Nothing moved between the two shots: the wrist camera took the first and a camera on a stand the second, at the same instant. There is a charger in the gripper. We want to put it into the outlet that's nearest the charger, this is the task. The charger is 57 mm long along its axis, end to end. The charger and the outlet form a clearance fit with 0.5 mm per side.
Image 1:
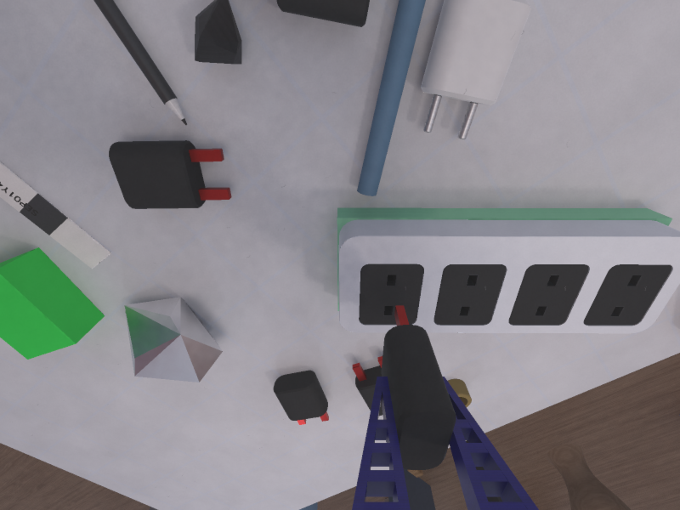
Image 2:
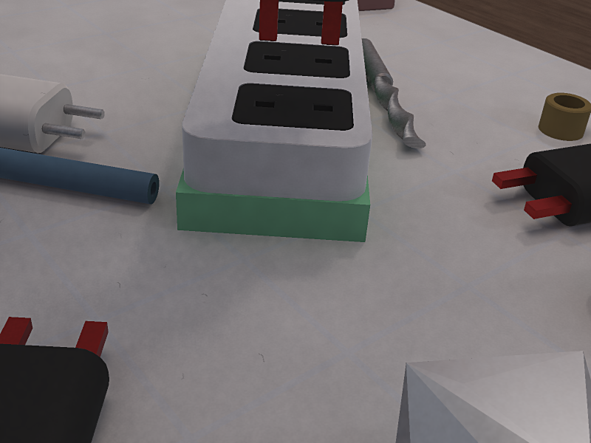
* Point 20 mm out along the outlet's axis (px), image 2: (297, 54)
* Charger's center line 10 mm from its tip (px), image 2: (300, 13)
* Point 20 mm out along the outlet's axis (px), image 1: (395, 319)
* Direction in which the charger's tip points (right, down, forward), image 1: [0.00, -0.47, 0.88]
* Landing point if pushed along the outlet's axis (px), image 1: (390, 296)
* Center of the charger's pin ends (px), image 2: (298, 41)
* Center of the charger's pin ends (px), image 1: (396, 327)
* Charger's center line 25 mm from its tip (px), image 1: (406, 367)
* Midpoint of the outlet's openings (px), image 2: (294, 105)
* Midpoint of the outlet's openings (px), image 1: (390, 296)
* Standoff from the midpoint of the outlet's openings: 25.0 mm
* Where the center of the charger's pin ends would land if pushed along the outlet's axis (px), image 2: (295, 105)
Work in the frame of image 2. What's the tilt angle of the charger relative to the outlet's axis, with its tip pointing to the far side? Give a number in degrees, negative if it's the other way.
0
